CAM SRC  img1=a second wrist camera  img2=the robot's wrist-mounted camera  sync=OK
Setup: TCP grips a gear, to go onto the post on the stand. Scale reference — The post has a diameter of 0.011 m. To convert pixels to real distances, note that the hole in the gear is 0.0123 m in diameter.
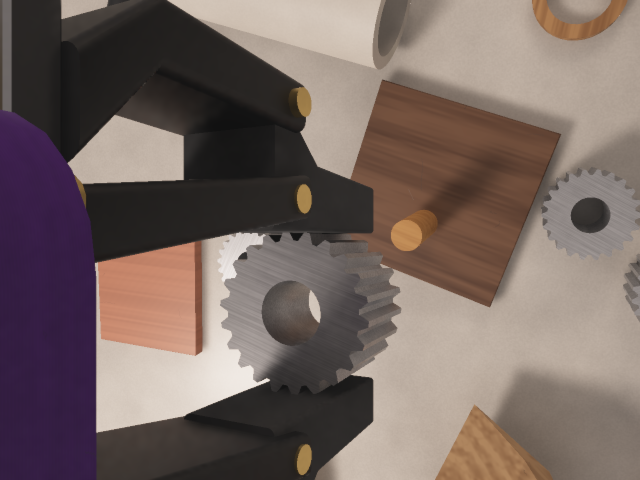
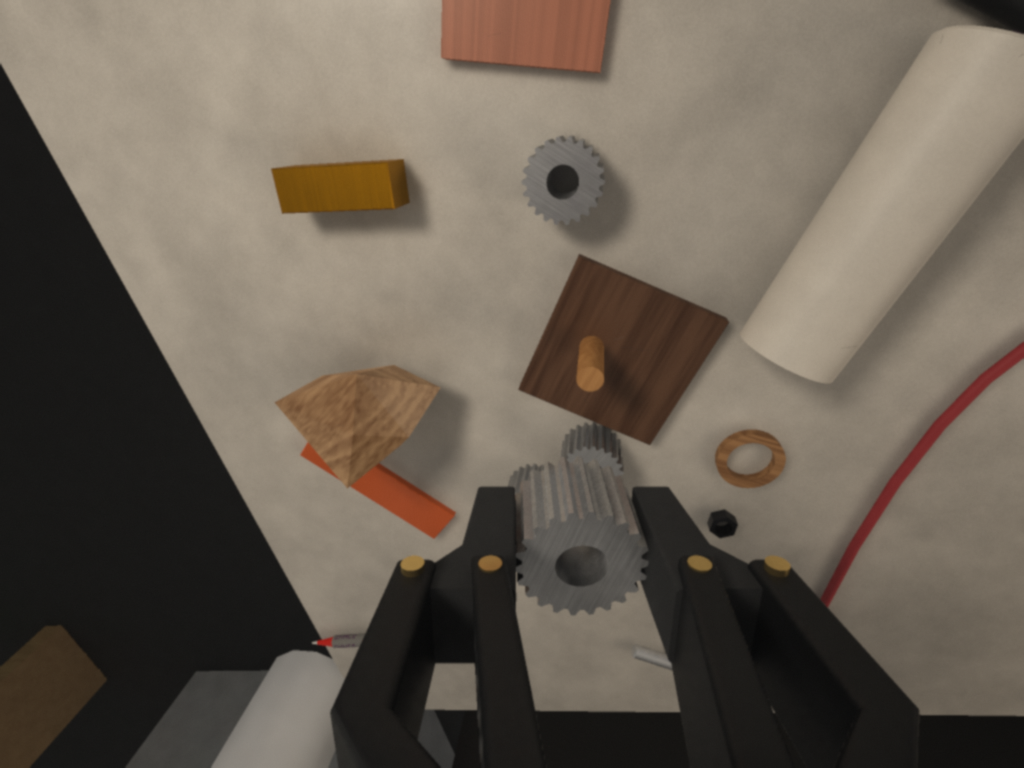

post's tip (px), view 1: (406, 235)
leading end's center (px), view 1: (333, 301)
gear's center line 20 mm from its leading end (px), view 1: (295, 311)
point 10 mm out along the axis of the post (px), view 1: (400, 240)
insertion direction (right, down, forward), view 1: [0.35, -0.15, 0.93]
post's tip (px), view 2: (590, 379)
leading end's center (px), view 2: (571, 505)
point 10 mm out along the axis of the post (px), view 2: (589, 390)
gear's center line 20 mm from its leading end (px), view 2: (580, 559)
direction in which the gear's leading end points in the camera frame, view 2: [0.00, -0.42, 0.91]
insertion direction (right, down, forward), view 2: [0.15, -0.45, 0.88]
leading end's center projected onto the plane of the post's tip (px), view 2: (581, 378)
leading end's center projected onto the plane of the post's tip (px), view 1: (406, 245)
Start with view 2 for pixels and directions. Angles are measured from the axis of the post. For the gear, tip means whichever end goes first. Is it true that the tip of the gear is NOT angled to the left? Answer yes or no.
no
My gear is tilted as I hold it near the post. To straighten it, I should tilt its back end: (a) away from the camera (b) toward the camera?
a
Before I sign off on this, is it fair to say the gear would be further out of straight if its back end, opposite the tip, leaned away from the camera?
No
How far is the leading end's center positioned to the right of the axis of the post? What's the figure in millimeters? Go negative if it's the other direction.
-3
